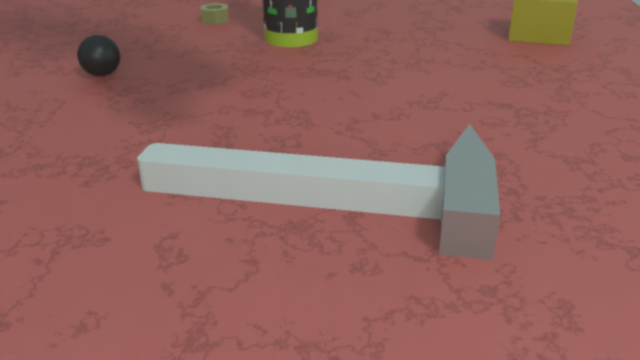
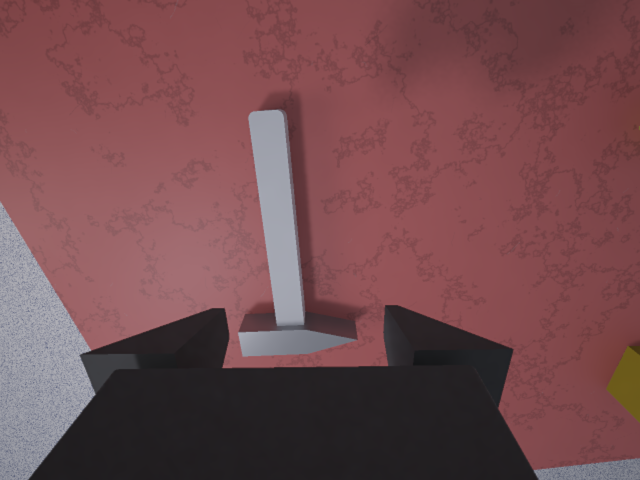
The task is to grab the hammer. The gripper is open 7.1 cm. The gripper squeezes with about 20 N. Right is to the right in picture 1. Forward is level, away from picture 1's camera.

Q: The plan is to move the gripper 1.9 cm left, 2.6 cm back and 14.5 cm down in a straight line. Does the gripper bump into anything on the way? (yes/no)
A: no
